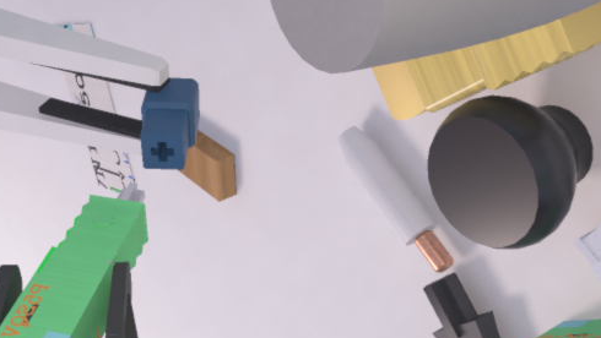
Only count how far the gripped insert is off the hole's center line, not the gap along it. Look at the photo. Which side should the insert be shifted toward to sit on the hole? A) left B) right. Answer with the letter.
B

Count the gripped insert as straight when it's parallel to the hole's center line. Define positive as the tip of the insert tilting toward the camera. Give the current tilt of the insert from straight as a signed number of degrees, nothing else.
3

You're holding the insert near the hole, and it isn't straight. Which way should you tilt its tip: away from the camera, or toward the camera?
away

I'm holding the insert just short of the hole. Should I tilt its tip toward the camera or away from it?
Away from the camera.

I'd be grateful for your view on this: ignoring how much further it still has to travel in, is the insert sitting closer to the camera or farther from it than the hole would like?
closer

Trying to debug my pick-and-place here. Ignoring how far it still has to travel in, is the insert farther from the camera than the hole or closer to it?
Closer

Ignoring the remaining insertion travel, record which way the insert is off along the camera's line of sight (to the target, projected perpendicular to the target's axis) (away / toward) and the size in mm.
Toward, 0.8 mm

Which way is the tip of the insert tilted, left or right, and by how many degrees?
Right, 10 degrees

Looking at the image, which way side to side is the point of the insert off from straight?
Right
